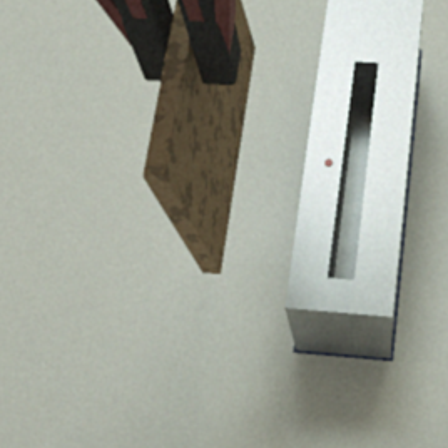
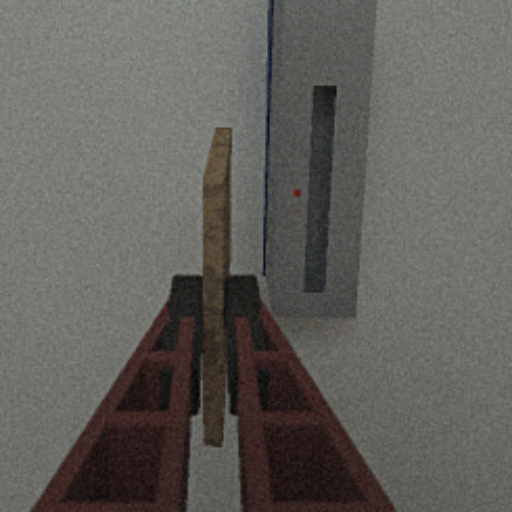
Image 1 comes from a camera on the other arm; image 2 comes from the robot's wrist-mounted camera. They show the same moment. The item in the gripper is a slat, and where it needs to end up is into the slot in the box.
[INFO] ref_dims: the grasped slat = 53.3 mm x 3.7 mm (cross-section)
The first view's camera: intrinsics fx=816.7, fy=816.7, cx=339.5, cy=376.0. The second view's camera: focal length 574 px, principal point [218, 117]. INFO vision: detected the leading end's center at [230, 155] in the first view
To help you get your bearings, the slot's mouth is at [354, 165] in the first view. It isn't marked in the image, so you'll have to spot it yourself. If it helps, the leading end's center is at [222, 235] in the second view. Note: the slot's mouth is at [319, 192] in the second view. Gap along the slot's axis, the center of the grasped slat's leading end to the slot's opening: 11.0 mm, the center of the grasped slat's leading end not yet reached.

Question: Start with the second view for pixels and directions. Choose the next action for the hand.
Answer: Tilt the slat's back end 4° to the right, pivoting on its leading end. Move the slat 25.7 mm to the right. Then guide it straight in.
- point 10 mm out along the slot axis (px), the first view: [353, 137]
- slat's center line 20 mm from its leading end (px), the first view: [205, 94]
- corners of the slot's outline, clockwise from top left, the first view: [354, 60], [379, 62], [354, 280], [327, 277]
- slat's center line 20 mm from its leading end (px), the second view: [218, 276]
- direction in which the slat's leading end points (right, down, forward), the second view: [0.06, -0.23, 0.97]
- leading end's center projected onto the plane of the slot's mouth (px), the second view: [222, 218]
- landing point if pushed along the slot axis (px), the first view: [238, 184]
